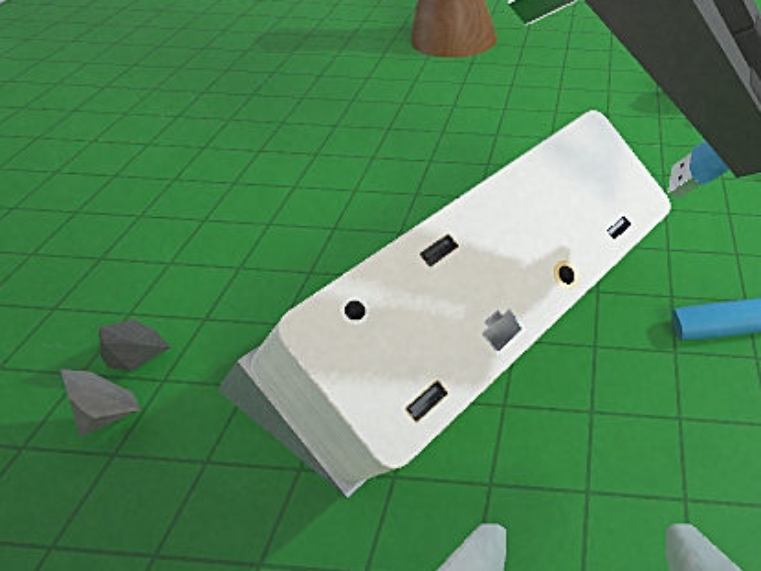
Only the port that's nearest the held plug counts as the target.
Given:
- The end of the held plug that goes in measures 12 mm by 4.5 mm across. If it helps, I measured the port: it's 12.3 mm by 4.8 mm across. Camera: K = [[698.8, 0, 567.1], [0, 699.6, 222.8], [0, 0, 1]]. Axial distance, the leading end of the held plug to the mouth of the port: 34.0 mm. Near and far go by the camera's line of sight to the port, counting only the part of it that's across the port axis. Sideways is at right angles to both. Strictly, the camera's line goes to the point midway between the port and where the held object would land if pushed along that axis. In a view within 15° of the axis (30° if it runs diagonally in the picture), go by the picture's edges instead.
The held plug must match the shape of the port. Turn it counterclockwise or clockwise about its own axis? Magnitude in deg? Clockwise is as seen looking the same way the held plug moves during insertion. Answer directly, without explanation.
28.9 deg clockwise
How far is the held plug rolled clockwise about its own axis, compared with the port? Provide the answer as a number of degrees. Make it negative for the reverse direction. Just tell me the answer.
-28.9
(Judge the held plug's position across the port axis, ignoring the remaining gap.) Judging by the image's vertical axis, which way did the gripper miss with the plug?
Up
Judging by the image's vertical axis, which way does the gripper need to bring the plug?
Down
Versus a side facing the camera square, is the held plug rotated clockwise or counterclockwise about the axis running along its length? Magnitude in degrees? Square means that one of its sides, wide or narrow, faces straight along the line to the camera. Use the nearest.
34.6 deg counterclockwise
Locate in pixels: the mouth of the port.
(619, 227)
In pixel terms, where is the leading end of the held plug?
(674, 182)
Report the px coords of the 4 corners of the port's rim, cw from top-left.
(606, 230), (624, 214), (632, 224), (614, 241)
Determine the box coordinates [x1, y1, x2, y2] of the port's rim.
[606, 214, 632, 241]
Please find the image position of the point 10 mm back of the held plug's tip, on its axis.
(695, 168)
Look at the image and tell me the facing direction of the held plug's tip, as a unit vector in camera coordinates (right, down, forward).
[-0.55, 0.40, 0.74]
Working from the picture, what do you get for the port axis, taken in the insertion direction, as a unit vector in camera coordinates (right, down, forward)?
[-0.52, 0.39, 0.76]
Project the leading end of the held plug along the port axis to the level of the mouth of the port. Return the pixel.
(615, 222)
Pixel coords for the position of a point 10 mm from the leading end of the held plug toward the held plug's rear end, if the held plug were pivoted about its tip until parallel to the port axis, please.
(694, 169)
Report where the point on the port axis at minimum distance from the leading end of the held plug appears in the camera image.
(678, 188)
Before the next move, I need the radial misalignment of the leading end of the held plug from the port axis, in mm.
2
